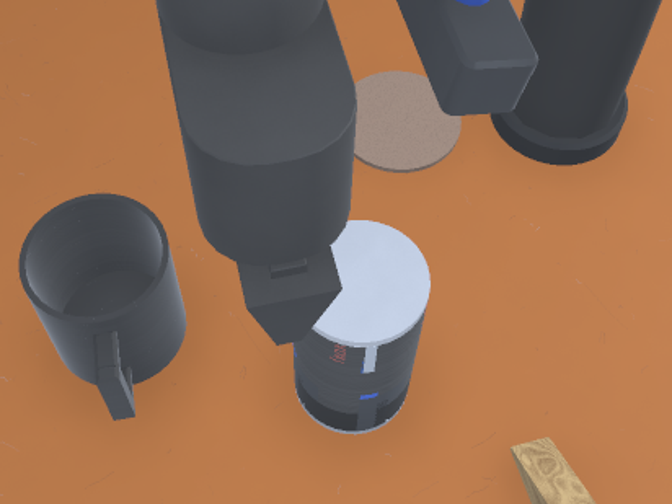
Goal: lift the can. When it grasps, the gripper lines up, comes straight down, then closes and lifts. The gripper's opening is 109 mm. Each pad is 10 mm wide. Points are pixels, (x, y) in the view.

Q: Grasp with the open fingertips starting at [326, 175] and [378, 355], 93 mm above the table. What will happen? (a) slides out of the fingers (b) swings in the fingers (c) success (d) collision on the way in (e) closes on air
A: d
